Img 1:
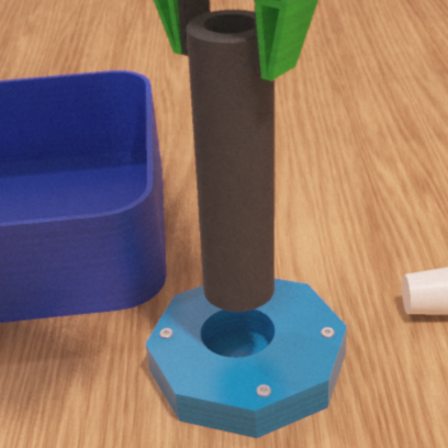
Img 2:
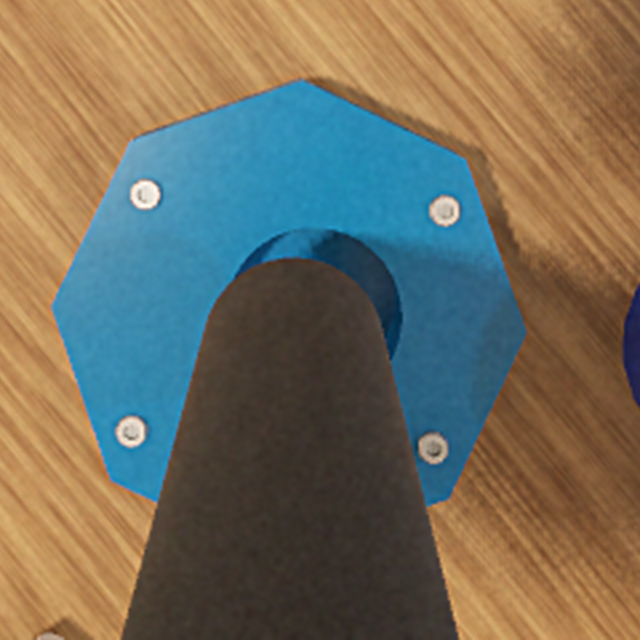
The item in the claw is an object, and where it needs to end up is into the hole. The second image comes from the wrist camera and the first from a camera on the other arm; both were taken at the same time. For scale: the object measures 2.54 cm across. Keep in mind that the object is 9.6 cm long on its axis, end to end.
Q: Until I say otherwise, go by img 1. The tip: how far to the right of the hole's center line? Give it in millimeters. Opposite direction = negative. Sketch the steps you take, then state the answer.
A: Tip at [239, 288], hole at [237, 331]
Gap along the axis ≈ 23.2 mm
Pushed straight in, it lands at [242, 336]
Its miss has a component of 4.4 px right
Scale that way ≈ 2.66 px/mm
Offset = 4.4 / 2.66 = 1.7 mm
Answer: +1.7
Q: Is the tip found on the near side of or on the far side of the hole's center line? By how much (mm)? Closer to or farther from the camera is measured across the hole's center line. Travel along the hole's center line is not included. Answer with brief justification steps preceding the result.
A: Img 1: tip at [239, 288], hole at [237, 331]
Img 2: tip at [293, 348], hole at [313, 316]
Let g be the gap along the axis, d the offset away from img 1's camera, and s the offset to the right in img 1
s ≈ 1.7 mm
In img 1 it looks 15.0 mm out along the axis: 0.74 g + 0.67 d = 15.0
In img 2 it looks -3.2 mm across the axis (right is positive): 0.59 d - 0.81 s = -3.2
Solving: g = 23.1 mm, d = -3.1 mm
Answer: near side, 3.1 mm
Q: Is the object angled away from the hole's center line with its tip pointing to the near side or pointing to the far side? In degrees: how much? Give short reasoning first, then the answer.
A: Tip at [239, 288]
50 mm back along its center line: [235, 165]
If it were straight, that would be at [230, 167]
The difference has a component of 2.1 px to the far side
At about 1.63 px/mm, that's 2.1 / 1.63 = 1.3 mm
Its back end leans asin(1.3 / 50) = 1° that way, so its tip points to the near side
Answer: near side, 1°
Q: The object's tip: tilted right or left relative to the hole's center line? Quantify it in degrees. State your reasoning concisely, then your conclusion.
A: Tip at [239, 288]
50 mm back along its center line: [235, 165]
If it were straight, that would be at [230, 167]
The difference has a component of 4.9 px right
At about 3.14 px/mm, that's 4.9 / 3.14 = 1.6 mm
Its back end leans asin(1.6 / 50) = 2° that way, so its tip points left
Answer: left, 2°
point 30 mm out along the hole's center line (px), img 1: [232, 268]
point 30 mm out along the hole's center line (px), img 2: [318, 371]
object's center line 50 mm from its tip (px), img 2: [291, 509]
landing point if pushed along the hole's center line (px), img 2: [292, 308]
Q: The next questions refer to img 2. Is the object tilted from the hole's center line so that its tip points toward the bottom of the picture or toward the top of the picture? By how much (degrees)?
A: up, 2°
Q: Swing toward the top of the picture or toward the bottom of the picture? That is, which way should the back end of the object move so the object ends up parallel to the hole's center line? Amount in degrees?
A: up, 2°
